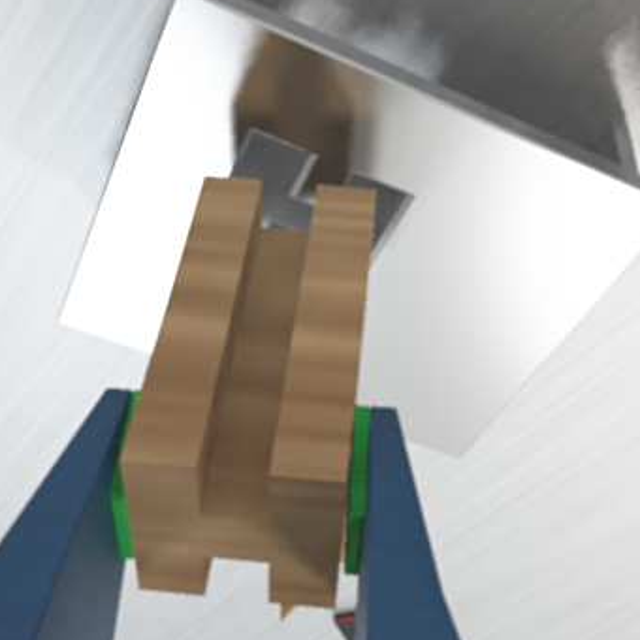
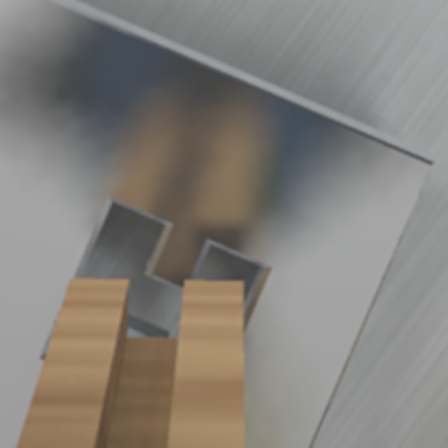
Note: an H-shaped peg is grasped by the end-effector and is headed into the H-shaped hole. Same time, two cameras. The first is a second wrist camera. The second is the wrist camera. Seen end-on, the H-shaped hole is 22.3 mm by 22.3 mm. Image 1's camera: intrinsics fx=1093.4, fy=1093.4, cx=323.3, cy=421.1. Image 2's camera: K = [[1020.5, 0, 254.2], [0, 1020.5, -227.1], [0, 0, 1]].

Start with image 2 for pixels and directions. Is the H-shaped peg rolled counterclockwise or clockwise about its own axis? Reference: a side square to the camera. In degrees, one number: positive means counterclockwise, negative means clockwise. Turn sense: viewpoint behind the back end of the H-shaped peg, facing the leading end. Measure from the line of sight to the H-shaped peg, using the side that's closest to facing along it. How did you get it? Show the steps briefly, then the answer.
Across its leading end, its midline runs from (68, 363) to (241, 366)
Square to the camera, that would run from (69, 354) to (240, 375)
So it's rolled about 6° counterclockwise
So: +6
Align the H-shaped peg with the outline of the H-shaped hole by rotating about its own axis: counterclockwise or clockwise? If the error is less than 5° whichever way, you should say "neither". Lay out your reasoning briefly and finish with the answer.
Across its leading end, its midline runs from (68, 363) to (241, 366)
Matched to the H-shaped hole, that would run from (75, 332) to (234, 397)
So it's rolled about 22° counterclockwise
So: clockwise
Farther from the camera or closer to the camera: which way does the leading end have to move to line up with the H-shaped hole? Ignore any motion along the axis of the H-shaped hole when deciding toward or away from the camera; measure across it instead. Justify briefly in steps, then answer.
Image 2: leading end at (154, 365), H-shaped hole at (155, 312)
Image 1: leading end at (288, 251), H-shaped hole at (299, 227)
Let g be the gap along the axis, d the offset away from image 2's camera, and s the offset to the right in image 2
s ≈ 1.3 mm
In image 2 it looks 5.7 mm out along the axis: 0.49 g + 0.87 d - 0.01 s = 5.7
In image 1 it looks 3.2 mm out along the axis: 0.62 g - 0.78 d - 0.08 s = 3.2
Solving: g = 8.0 mm, d = 2.1 mm
So: closer
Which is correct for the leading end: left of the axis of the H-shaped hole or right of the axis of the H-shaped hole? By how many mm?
right, 1.3 mm
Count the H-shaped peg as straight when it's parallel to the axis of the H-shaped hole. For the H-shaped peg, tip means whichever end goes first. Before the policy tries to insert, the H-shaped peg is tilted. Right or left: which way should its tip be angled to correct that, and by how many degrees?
Right, 2 degrees
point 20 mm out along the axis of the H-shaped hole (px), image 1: (287, 326)
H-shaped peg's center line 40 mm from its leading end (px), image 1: (245, 482)
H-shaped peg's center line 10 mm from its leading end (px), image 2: (147, 417)
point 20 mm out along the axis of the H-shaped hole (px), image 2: (134, 407)
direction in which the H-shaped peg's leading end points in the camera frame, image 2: [-0.01, -0.03, 1.00]
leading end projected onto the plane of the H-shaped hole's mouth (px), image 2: (161, 329)
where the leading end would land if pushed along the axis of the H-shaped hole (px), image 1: (293, 214)
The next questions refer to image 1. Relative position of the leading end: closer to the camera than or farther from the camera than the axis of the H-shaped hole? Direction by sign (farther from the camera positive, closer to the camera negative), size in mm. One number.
-2.2
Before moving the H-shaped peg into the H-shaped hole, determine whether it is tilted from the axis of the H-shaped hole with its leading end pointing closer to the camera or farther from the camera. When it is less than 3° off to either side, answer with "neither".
neither
